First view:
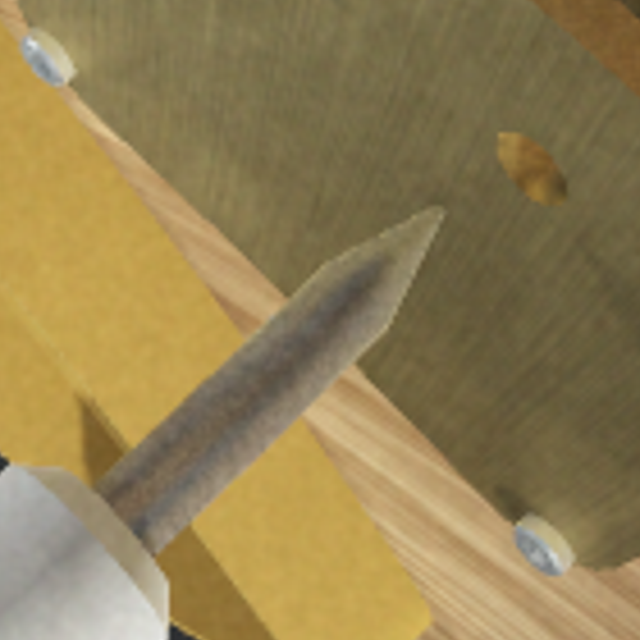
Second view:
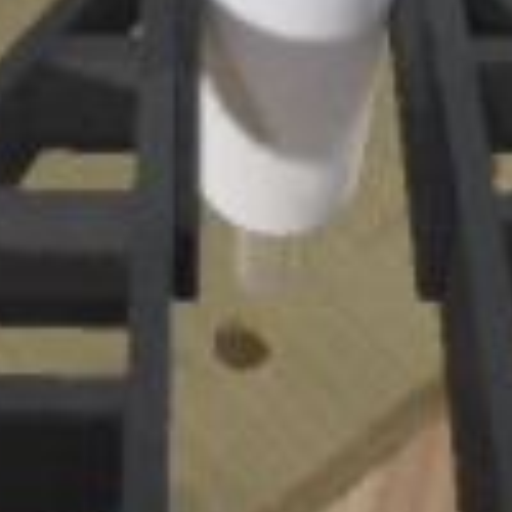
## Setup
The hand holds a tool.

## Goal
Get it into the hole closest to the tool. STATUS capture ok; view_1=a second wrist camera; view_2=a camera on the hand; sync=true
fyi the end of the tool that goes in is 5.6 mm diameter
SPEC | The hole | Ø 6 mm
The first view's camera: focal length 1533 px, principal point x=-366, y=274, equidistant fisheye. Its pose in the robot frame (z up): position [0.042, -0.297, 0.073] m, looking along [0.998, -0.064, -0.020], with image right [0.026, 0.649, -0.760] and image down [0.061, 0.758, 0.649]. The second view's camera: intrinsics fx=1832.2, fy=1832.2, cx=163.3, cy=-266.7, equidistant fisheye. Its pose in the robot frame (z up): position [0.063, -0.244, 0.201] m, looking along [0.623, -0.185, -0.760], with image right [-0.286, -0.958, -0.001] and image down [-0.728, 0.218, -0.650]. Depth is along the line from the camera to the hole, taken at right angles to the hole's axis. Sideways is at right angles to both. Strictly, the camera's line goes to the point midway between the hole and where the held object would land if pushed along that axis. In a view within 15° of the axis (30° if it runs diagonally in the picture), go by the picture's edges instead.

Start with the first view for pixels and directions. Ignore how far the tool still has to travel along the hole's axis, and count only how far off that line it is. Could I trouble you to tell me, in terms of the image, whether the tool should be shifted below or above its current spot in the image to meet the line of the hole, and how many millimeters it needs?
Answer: Below, 2.5 mm
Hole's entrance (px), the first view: x=531, y=169
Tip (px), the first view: x=440, y=209
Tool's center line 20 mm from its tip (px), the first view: x=223, y=426
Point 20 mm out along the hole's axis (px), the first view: x=327, y=382
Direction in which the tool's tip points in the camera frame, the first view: [0.76, -0.65, 0.02]
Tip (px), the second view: x=262, y=302
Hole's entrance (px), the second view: x=242, y=343
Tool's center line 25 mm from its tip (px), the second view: x=274, y=192
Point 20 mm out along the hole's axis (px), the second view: x=250, y=264
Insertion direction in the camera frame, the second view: [0.00, 0.65, 0.76]
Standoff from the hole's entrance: 6.4 mm
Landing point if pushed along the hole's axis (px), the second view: x=259, y=326
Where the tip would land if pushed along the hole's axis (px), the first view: x=501, y=145

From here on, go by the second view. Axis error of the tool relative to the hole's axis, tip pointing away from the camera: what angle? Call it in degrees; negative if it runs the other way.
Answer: 0
